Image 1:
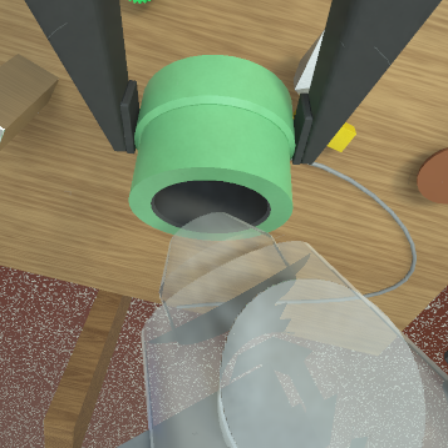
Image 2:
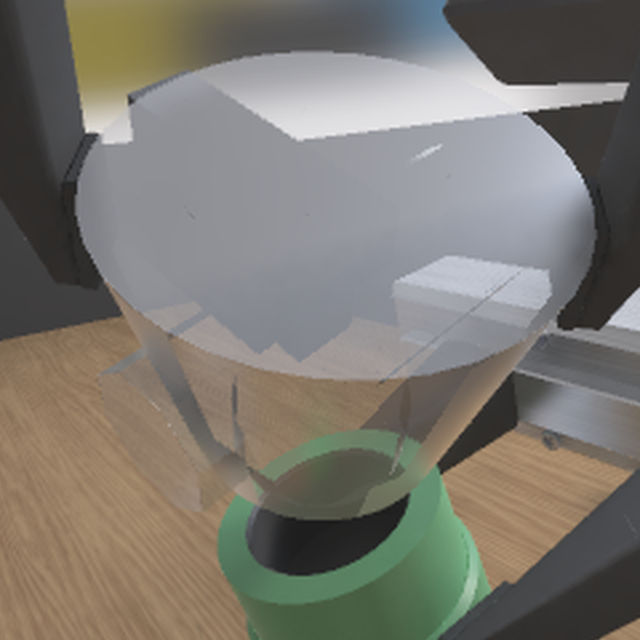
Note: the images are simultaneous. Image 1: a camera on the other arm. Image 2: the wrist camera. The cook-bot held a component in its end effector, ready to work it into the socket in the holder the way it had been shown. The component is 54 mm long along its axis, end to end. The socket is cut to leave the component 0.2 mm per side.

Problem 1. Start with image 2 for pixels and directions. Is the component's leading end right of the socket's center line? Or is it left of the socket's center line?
Right
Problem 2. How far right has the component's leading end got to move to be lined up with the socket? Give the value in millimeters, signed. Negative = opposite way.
-1.0
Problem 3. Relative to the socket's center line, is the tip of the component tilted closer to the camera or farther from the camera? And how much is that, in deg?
24 deg farther
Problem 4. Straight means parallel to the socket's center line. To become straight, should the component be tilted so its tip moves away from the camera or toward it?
It should be tilted so its tip moves toward the camera.
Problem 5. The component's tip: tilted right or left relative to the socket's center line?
Left
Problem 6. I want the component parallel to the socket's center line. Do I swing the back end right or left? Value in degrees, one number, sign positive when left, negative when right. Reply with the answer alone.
15
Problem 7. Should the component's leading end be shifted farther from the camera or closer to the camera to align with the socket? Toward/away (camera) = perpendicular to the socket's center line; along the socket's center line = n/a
Closer
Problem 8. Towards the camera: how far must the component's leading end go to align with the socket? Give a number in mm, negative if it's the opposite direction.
2.4
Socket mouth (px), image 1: [210, 210]
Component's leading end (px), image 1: [201, 232]
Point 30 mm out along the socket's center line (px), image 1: [201, 363]
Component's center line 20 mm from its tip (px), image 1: [245, 324]
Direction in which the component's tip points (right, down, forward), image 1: [-0.44, -0.71, 0.54]
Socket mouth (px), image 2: [327, 507]
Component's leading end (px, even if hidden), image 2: [315, 465]
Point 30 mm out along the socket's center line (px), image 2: [255, 346]
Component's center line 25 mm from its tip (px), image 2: [325, 356]
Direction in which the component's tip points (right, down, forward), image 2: [-0.07, 0.70, 0.71]
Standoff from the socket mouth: 6.2 mm
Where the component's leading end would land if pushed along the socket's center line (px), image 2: [328, 495]
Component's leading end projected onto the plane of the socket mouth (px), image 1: [203, 205]
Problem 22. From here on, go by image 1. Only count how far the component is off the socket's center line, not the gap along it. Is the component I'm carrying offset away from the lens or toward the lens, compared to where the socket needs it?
It's offset toward the lens.
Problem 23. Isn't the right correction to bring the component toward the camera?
No
